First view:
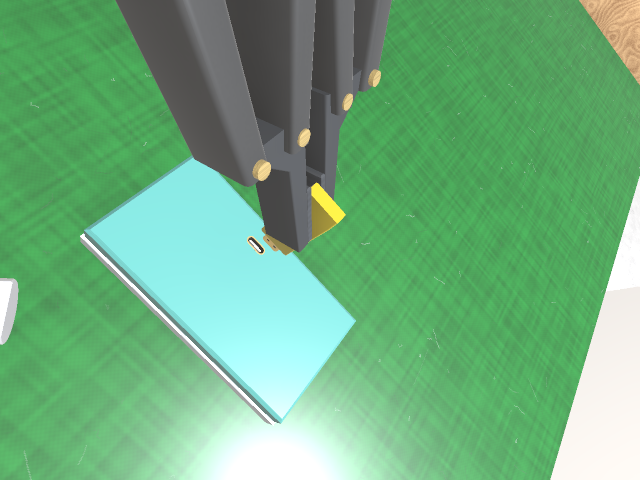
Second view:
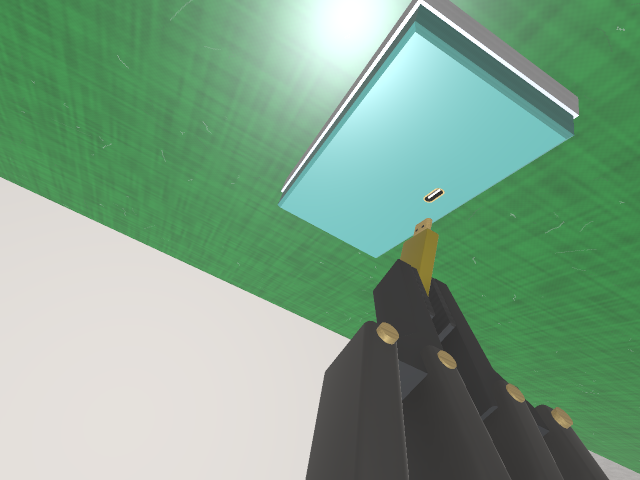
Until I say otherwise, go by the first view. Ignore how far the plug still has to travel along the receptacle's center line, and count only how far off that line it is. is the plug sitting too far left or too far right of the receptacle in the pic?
too far right

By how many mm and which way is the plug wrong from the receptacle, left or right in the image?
2 mm right

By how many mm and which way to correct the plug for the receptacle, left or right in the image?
2 mm left

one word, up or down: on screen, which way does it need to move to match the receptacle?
up
